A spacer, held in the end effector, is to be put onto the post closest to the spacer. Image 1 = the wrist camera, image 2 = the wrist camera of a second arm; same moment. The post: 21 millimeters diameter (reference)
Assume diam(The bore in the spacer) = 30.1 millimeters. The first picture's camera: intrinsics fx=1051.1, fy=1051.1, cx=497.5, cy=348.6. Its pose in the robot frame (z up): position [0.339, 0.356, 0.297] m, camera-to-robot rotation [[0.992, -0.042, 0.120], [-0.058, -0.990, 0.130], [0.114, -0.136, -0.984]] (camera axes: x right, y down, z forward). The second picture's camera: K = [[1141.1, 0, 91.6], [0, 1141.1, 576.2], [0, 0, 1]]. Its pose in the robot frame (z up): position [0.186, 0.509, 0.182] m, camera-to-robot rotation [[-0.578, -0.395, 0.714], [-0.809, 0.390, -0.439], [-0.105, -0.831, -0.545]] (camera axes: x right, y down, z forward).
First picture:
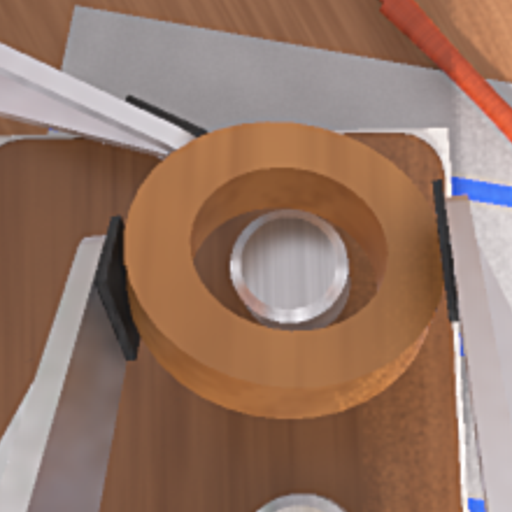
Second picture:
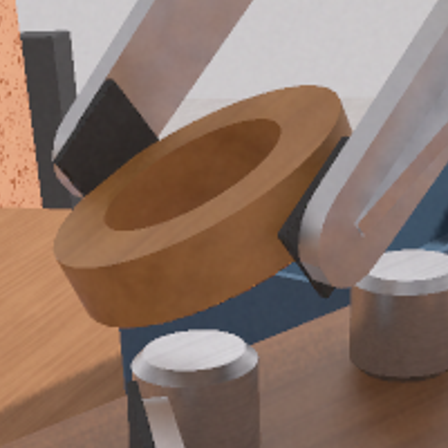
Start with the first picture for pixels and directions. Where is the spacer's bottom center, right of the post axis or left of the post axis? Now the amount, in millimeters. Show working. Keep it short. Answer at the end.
Bottom at [285, 283], post at [288, 263]
Gap along the axis ≈ 17.0 mm
Pushed straight on, it lands at [293, 302]
Its miss has a component of 5.8 px right
Scale that way ≈ 5.66 px/mm
Offset = 5.8 / 5.66 = 1.0 mm
Answer: 1.0 mm right
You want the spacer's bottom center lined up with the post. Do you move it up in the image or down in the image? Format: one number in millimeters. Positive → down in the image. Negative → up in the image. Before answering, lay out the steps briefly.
Bottom at [285, 283], post at [288, 263]
Gap along the axis ≈ 17.0 mm
Pushed straight on, it lands at [293, 302]
Its miss has a component of 39.0 px down in the image
Scale that way ≈ 5.47 px/mm
Offset = 39.0 / 5.47 = 7.1 mm
Answer: -7.1
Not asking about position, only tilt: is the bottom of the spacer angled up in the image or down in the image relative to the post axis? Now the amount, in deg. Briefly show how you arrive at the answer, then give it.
Bottom at [285, 283]
10 mm back along its center line: [290, 249]
If it were straight, that would be at [279, 270]
The difference has a component of 22.3 px up in the image
At about 6.34 px/mm, that's 22.3 / 6.34 = 3.5 mm
Its upper end leans asin(3.5 / 10) = 20° that way, so its bottom points down in the image
Answer: 20° down
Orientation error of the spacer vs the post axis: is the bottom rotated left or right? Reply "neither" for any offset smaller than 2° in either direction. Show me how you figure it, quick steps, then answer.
Bottom at [285, 283]
10 mm back along its center line: [290, 249]
If it were straight, that would be at [279, 270]
The difference has a component of 10.0 px right
At about 6.58 px/mm, that's 10.0 / 6.58 = 1.5 mm
Its upper end leans asin(1.5 / 10) = 9° that way, so its bottom points left
Answer: Left
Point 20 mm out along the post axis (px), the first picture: [278, 236]
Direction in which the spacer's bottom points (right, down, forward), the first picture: [-0.26, 0.47, 0.84]
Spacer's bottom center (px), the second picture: [219, 235]
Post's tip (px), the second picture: [193, 349]
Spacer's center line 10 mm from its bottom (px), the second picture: [193, 180]
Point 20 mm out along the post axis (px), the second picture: [186, 228]
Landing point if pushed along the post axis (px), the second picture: [224, 335]
